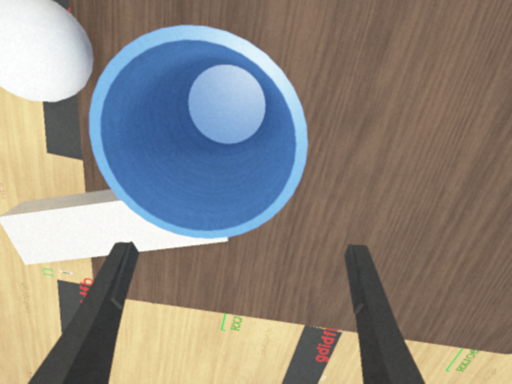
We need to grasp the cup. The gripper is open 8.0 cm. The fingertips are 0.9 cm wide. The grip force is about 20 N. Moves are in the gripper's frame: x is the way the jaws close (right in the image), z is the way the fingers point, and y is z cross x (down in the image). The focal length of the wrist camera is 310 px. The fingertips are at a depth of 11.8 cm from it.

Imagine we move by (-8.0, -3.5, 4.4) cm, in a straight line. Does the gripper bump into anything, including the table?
Yes

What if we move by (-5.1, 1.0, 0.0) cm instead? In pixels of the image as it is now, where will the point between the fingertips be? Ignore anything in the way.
(117, 258)

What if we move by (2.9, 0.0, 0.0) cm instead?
(317, 249)

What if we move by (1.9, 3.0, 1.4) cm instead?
(285, 255)

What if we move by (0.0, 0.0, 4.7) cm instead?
(246, 160)

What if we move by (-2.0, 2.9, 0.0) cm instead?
(199, 279)

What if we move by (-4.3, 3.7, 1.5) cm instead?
(162, 257)

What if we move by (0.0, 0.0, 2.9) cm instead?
(244, 189)
